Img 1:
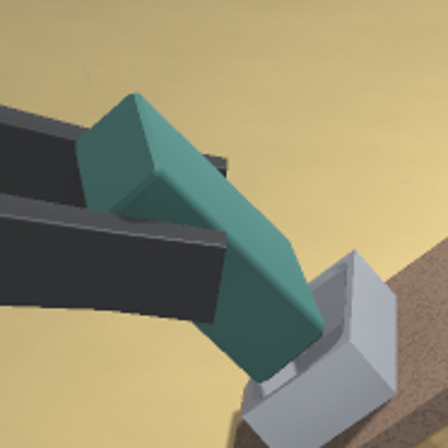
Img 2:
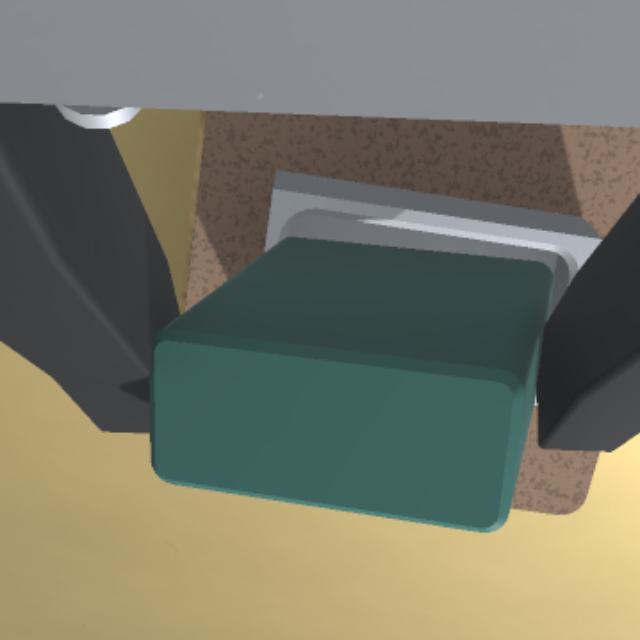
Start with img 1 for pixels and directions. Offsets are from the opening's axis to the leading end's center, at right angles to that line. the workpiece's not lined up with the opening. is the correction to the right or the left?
to the right
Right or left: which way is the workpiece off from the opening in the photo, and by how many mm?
Left, 1 mm
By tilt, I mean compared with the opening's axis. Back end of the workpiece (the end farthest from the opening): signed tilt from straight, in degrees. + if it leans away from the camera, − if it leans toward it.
-13.8°
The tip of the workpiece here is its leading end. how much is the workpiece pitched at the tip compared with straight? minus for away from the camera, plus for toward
-13.8°
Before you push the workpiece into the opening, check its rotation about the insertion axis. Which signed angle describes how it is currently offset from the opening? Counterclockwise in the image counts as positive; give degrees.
+6.4°
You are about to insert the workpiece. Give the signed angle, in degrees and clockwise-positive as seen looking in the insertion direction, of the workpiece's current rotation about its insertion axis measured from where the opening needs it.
-6.4°
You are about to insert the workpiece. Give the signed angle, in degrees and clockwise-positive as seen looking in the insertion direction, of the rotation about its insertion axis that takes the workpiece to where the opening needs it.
+6.4°
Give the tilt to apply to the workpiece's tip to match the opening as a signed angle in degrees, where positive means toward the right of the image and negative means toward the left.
-4.3°
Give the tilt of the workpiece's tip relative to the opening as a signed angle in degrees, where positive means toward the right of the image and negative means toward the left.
+4.3°
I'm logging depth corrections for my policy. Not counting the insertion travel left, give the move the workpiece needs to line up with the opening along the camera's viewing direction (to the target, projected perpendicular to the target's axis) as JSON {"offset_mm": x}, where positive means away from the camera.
{"offset_mm": 2}
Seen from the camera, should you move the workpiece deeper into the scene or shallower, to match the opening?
Deeper
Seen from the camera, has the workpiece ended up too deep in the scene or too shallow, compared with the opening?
Too shallow
